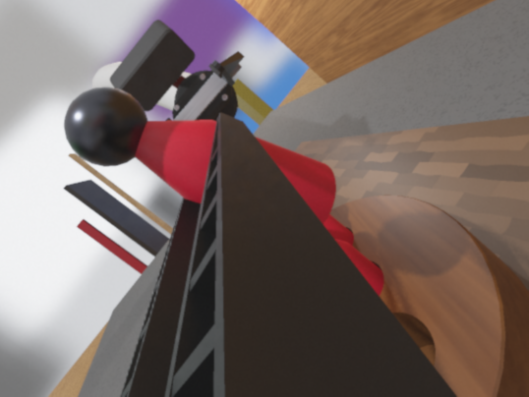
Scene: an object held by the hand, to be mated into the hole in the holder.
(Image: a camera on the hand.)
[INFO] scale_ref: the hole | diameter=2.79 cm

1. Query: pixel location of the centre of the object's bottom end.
[310, 198]

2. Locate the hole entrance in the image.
[396, 348]

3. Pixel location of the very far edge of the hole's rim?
[372, 324]

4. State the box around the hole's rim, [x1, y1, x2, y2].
[364, 312, 435, 391]

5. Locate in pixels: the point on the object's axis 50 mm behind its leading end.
[172, 150]

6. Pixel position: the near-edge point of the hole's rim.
[427, 379]

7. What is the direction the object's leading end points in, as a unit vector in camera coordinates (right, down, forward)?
[0.92, 0.33, 0.21]

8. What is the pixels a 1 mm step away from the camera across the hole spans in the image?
2.7

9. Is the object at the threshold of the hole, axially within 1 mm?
No

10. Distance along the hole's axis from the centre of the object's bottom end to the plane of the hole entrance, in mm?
64.8 mm

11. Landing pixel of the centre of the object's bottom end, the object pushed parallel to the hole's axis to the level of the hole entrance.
[438, 306]

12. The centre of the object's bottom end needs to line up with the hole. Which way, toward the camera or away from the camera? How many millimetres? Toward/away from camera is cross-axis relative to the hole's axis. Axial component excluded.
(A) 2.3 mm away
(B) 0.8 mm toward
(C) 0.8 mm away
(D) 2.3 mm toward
A

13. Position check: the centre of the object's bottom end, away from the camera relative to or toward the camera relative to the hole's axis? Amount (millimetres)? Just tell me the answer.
Toward, 2.3 mm

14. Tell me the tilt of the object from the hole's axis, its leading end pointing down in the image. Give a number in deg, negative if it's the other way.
-19

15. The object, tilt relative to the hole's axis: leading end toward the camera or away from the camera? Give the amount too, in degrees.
Away, 6°
